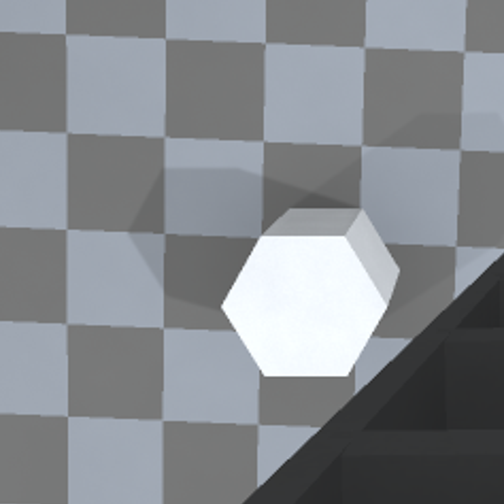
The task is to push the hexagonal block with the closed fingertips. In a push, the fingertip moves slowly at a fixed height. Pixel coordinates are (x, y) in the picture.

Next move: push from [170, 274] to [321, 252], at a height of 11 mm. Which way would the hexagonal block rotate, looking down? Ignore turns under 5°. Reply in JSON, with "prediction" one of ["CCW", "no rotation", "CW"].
{"prediction": "CW"}
